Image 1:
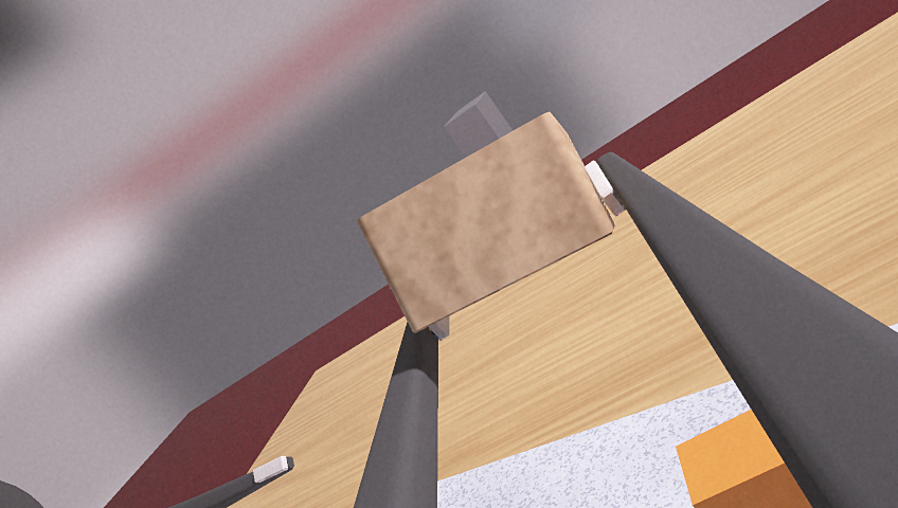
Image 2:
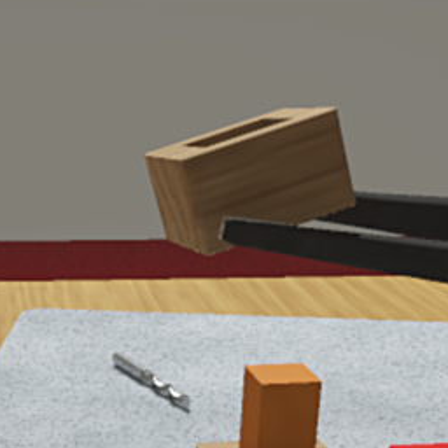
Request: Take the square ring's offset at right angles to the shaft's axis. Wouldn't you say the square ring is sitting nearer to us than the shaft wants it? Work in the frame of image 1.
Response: No

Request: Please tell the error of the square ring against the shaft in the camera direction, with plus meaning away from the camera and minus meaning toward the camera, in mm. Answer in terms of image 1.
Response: +16 mm

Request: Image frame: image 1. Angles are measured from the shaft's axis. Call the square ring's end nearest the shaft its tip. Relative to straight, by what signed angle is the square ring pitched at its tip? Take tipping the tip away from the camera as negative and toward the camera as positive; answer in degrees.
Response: +15°

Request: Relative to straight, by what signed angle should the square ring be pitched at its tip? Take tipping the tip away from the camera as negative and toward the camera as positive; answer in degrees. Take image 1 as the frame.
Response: -15°

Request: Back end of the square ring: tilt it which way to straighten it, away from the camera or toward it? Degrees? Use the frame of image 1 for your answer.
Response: Toward the camera, 15°

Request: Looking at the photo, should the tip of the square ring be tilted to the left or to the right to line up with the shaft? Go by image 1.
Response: To the right.

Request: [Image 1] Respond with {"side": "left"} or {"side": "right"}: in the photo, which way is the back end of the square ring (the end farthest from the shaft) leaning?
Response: {"side": "right"}

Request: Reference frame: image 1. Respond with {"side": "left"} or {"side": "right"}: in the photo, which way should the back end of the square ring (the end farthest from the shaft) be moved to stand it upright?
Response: {"side": "left"}

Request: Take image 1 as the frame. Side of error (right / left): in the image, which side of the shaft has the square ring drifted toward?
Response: Left
